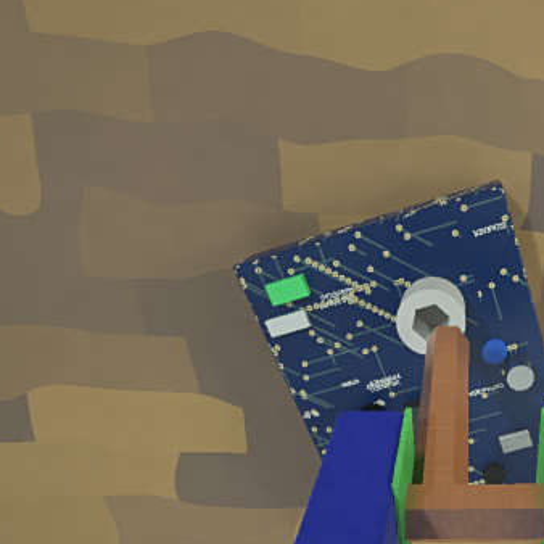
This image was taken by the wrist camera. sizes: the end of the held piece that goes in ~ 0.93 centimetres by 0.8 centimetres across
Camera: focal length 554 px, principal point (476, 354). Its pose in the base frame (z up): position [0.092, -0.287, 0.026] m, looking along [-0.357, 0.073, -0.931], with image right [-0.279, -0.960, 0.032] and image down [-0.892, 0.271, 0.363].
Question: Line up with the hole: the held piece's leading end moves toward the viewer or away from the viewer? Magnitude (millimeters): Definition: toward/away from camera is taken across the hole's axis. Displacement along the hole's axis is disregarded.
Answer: 1.1 mm toward
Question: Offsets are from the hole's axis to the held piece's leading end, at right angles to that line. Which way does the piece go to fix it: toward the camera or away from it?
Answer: Toward the camera, 1.1 mm.
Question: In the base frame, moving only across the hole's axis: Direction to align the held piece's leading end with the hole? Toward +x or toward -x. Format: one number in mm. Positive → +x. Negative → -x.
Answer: 2.7
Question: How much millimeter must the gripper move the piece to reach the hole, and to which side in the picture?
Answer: 4.2 mm to the left
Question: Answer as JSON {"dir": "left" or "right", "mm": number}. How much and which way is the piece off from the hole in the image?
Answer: {"dir": "right", "mm": 4.2}
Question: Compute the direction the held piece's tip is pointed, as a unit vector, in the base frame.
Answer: [0.24, -0.09, -0.97]
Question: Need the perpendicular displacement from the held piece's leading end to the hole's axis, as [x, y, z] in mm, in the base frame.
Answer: [2.7, 3.5, 0.0]
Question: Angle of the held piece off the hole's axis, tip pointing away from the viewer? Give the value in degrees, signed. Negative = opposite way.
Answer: -15
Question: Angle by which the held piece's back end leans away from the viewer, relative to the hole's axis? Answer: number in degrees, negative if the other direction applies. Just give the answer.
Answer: 15
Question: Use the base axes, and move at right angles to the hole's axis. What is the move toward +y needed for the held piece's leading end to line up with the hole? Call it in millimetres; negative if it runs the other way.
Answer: 3.5
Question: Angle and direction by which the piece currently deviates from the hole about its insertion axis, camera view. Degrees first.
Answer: 16° clockwise
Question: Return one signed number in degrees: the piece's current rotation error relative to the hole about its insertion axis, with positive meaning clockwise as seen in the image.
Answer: 16
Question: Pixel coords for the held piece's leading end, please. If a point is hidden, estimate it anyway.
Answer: (448, 339)
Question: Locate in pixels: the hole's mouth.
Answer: (430, 322)
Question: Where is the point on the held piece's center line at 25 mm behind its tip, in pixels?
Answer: (443, 415)
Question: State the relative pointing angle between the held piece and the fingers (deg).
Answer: 5
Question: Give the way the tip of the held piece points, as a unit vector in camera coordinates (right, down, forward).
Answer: [-0.01, -0.59, 0.81]
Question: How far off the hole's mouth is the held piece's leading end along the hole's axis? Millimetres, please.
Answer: 7.5 mm
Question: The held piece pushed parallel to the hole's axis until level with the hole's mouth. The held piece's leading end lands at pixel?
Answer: (448, 329)
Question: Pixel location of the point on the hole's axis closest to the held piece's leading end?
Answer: (429, 333)
